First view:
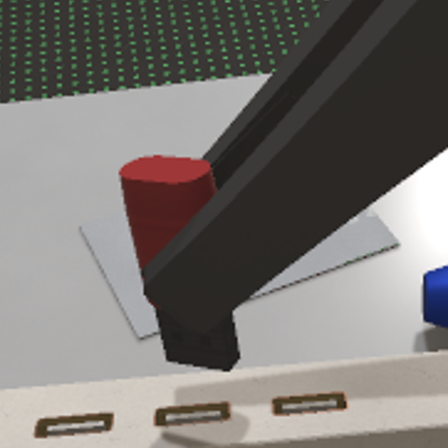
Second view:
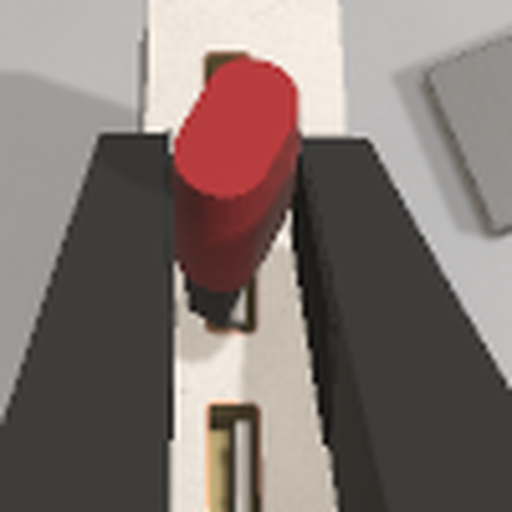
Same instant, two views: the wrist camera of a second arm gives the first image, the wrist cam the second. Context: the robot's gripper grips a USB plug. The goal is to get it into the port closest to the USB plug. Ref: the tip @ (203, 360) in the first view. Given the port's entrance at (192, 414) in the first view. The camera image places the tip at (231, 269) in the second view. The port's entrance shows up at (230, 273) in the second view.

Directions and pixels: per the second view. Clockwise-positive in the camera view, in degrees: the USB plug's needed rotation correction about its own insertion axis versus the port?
-28°
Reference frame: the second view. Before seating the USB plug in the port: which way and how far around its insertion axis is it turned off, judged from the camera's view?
clockwise 28°
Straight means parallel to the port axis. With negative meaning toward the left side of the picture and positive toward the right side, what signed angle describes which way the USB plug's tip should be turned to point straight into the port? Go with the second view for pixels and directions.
-2°
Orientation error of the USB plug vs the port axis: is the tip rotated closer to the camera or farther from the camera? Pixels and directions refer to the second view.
closer
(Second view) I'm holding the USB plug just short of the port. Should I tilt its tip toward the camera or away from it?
Away from the camera.
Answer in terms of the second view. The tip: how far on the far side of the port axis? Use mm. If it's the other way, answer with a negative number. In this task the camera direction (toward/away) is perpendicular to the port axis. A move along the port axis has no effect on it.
-3.3
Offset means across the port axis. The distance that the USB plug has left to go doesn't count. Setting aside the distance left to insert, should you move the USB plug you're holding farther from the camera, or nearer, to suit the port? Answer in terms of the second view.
Farther
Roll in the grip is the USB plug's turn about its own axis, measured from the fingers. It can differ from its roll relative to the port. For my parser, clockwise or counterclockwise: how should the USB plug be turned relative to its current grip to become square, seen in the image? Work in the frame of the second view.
counterclockwise
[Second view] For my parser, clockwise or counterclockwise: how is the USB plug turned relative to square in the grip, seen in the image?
clockwise
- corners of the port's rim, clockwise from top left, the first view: (156, 409), (229, 402), (229, 419), (155, 426)
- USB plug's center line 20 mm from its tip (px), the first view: (181, 253)
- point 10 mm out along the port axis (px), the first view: (185, 366)
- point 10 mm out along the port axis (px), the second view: (235, 243)
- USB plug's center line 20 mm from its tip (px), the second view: (234, 190)
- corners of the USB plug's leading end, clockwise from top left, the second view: (238, 211), (276, 231), (223, 329), (184, 308)
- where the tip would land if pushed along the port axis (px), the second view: (225, 302)
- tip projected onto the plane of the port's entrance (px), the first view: (211, 414)
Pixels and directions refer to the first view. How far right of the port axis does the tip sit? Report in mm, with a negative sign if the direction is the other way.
3.1
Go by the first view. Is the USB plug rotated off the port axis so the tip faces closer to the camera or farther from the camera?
farther
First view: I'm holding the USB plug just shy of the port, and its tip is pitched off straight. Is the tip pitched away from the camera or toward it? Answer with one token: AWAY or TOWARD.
AWAY
